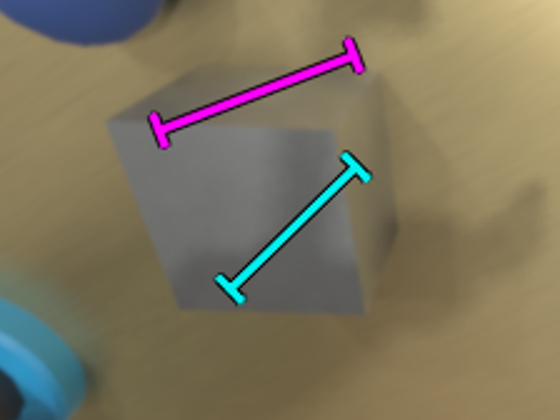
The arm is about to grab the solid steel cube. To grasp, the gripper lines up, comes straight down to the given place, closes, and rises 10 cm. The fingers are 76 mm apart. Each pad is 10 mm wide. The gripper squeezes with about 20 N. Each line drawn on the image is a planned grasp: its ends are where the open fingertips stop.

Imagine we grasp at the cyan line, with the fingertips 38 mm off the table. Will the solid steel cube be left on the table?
Yes.
